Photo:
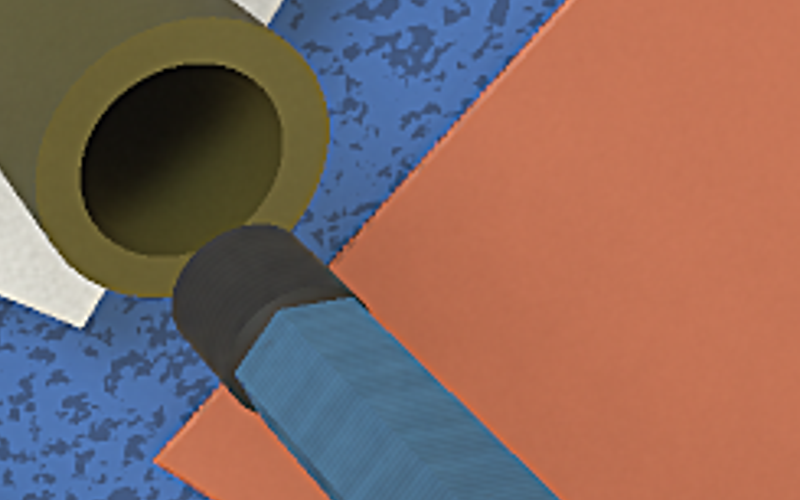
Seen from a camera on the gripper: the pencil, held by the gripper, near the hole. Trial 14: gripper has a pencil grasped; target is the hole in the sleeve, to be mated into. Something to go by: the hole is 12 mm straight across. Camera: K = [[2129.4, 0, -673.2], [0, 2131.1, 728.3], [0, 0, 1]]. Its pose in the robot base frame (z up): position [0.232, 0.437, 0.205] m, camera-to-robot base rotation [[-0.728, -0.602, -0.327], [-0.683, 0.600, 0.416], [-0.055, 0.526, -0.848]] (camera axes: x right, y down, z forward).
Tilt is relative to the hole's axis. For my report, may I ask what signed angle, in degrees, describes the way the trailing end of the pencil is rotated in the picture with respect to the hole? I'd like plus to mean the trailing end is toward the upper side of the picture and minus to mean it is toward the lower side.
-5°
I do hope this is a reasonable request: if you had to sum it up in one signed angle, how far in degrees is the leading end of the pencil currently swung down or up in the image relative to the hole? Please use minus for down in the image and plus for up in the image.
+5°
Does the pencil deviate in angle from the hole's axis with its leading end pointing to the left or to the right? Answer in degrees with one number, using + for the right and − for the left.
-7
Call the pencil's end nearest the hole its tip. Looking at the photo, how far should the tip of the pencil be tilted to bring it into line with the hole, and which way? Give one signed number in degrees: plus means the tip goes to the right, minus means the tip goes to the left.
7°
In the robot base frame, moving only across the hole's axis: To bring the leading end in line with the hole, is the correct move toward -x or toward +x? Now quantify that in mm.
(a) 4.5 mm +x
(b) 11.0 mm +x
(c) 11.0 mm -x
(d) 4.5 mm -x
a
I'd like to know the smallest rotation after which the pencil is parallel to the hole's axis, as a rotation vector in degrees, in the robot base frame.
[-1, 9, 0]
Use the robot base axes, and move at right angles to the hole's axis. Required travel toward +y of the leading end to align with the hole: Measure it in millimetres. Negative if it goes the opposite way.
-2.2
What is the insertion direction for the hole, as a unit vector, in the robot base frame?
[0.00, 0.00, -1.00]
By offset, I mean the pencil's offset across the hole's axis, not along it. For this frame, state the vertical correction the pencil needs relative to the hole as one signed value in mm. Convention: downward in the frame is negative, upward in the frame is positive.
+4.7 mm
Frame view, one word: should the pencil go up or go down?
up
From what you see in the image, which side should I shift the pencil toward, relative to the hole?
The left
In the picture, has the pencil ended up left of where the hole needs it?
No
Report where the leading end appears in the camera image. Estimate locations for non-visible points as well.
(233, 281)
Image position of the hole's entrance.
(180, 162)
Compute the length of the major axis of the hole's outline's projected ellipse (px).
217
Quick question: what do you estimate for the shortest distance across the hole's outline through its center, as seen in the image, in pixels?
177
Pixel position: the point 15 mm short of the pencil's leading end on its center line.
(347, 403)
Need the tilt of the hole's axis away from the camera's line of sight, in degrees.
24
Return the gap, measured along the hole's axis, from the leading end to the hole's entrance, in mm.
7.9
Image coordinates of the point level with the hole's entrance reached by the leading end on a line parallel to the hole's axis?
(194, 237)
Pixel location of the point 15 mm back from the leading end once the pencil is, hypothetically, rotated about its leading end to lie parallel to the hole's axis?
(319, 379)
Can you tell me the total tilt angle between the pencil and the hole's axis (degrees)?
9
